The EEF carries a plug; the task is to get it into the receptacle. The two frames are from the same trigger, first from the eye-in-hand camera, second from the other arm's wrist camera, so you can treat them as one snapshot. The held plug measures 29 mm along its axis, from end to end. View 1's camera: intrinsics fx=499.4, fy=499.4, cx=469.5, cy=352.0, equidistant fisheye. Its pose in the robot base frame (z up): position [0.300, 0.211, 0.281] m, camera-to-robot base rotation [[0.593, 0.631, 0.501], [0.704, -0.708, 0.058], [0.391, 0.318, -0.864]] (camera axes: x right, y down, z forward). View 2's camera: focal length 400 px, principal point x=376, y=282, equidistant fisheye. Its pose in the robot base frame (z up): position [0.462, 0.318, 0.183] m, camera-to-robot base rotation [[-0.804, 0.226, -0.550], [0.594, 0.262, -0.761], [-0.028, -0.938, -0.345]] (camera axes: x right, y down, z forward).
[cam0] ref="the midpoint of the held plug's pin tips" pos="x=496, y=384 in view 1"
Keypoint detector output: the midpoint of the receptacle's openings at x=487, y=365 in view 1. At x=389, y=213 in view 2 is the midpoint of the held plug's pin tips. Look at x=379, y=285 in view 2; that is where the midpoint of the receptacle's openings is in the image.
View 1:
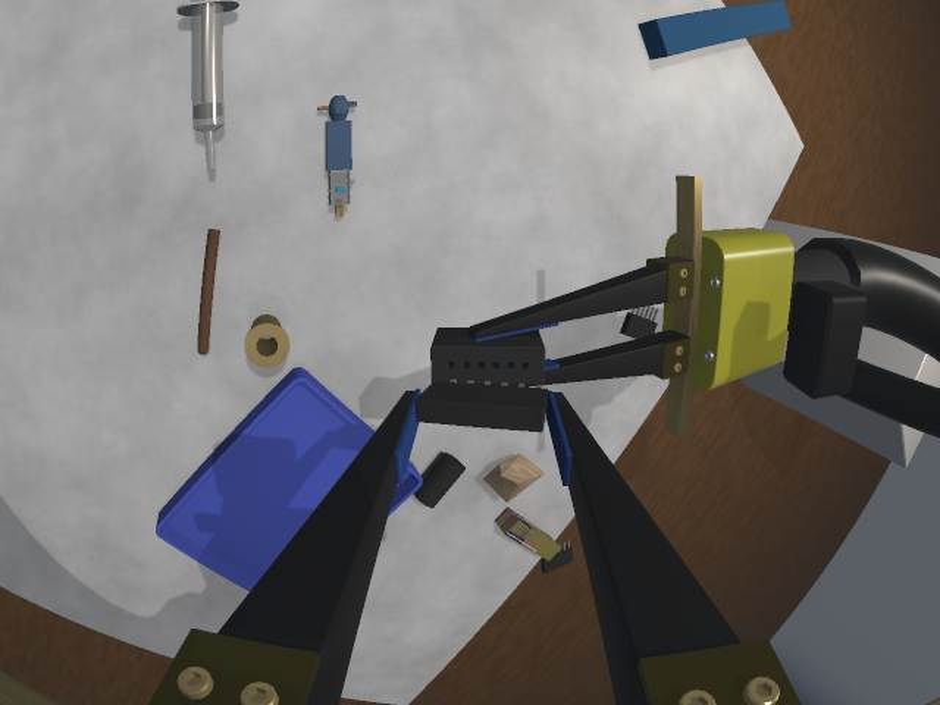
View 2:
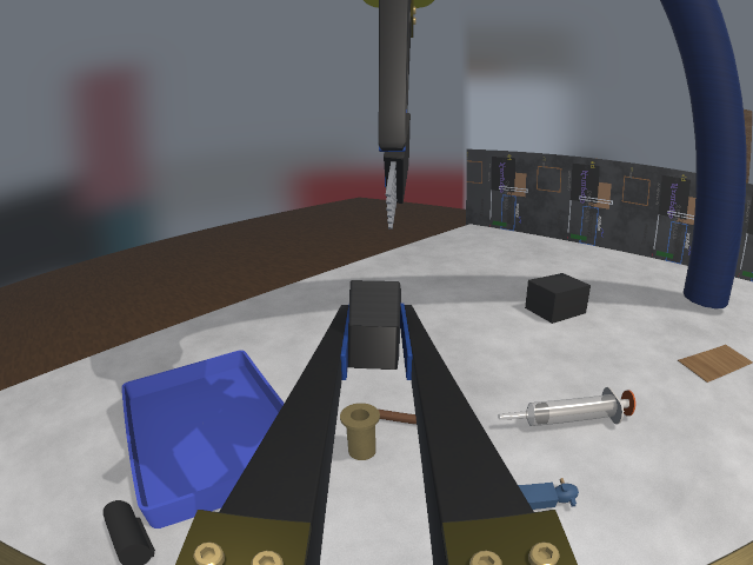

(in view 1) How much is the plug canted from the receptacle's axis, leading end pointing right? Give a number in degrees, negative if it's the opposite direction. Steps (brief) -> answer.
Leading end at x=496, y=384
20 mm back along its center line: x=484, y=404
If it were straight, that would be at x=497, y=413
The difference has a component of 12.8 px left
At about 3.87 px/mm, that's 12.8 / 3.87 = 3.3 mm
Its tail end leans asin(3.3 / 20) = 9° that way, so its leading end points right
So: 9
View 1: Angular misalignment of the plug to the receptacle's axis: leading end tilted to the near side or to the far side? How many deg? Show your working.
Leading end at x=496, y=384
20 mm back along its center line: x=484, y=404
If it were straight, that would be at x=497, y=413
The difference has a component of 8.4 px to the near side
At about 3.51 px/mm, that's 8.4 / 3.51 = 2.4 mm
Its tail end leans asin(2.4 / 20) = 7° that way, so its leading end points to the far side
So: far side, 7 deg
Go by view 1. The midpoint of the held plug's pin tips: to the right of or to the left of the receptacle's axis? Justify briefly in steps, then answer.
Leading end at x=496, y=384, receptacle at x=487, y=365
Gap along the axis ≈ 23.2 mm
Pushed straight in, it lands at x=495, y=358
Its miss has a component of 7.4 px right
Scale that way ≈ 2.94 px/mm
Offset = 7.4 / 2.94 = 2.5 mm
So: right
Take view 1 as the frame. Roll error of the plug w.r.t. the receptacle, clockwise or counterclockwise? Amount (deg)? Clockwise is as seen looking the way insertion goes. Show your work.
Across its leading end, its midline runs from x=451, y=381 to x=541, y=387
Matched to the receptacle, that would run from x=451, y=381 to x=541, y=387
So it's rolled about 0°
So: 0 deg
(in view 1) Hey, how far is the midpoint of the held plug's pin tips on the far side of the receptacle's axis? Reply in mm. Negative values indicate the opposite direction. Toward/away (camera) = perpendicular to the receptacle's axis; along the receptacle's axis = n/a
-2.5
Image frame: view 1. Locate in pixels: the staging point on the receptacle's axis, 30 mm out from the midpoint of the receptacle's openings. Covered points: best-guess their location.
x=488, y=401
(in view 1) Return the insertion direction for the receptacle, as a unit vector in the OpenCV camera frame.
[0.03, -0.32, 0.95]
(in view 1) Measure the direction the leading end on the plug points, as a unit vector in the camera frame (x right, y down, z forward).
[0.20, -0.20, 0.96]
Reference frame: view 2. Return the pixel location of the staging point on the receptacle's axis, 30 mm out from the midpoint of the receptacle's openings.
x=382, y=195
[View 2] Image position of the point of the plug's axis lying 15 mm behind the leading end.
x=395, y=173
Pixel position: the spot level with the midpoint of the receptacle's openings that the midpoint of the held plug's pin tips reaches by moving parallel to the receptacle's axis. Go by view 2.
x=387, y=285
